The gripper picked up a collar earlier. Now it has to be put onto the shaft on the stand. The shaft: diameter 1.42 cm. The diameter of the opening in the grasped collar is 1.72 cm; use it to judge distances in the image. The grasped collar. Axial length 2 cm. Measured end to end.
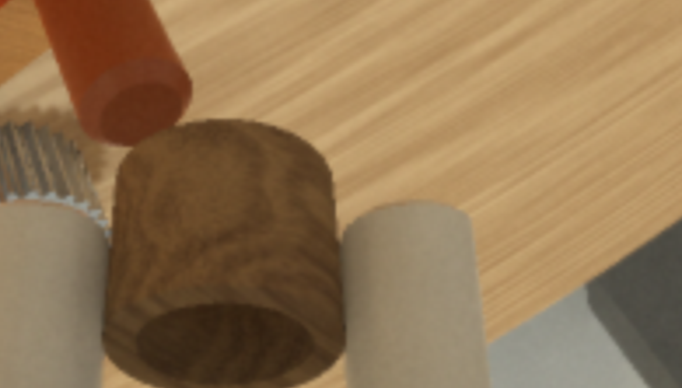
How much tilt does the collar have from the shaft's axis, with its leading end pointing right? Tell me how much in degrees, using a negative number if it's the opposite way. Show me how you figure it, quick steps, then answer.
Leading end at [224, 187]
10 mm back along its center line: [224, 263]
If it were straight, that would be at [259, 255]
The difference has a component of 35.1 px left
At about 9.8 px/mm, that's 35.1 / 9.8 = 3.6 mm
Its tail end leans asin(3.6 / 10) = 21° that way, so its leading end points right
Final answer: 21
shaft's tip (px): [141, 115]
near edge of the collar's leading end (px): [195, 119]
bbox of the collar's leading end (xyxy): [115, 116, 332, 246]
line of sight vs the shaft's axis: 47°
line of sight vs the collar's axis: 53°
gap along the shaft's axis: 14.2 mm
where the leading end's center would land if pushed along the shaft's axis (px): [181, 101]
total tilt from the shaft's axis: 21°
